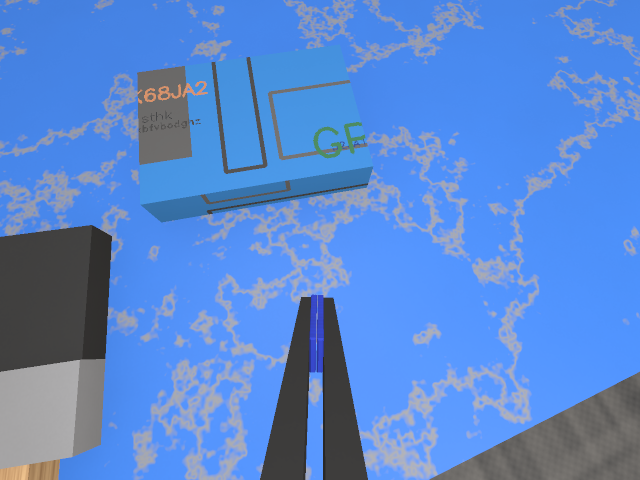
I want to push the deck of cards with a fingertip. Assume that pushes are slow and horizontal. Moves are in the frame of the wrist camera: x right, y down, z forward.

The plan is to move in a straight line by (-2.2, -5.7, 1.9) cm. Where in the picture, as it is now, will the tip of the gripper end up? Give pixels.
(260, 152)

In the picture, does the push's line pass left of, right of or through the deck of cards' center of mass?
Through it

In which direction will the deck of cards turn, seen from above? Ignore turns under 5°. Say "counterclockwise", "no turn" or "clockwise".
no turn

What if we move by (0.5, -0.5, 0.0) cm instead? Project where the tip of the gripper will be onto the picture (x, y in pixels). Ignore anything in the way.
(331, 296)

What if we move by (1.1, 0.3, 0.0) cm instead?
(349, 318)

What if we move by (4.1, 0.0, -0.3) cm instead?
(444, 312)

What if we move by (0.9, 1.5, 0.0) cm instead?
(344, 357)

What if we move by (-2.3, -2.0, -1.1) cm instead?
(239, 251)
